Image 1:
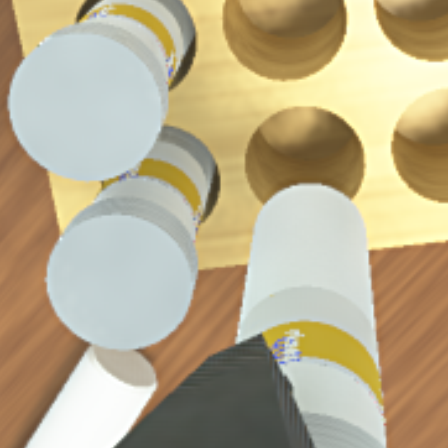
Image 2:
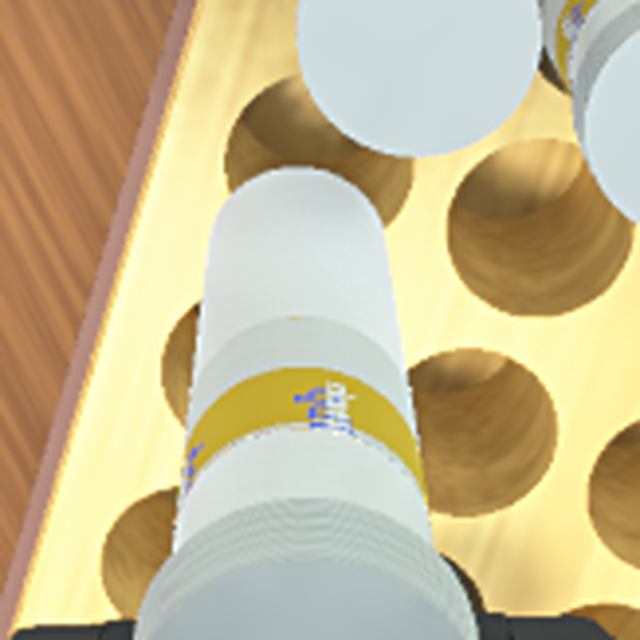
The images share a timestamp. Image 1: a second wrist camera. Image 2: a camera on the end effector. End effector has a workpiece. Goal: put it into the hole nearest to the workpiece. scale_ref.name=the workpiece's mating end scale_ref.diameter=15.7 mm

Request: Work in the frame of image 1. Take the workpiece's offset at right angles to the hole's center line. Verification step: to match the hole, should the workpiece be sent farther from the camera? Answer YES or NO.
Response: NO
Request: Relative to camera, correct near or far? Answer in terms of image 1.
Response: Near
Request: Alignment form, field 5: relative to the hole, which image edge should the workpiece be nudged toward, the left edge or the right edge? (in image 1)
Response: Left edge
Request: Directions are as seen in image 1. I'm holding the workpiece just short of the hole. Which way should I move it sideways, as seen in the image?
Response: Left.
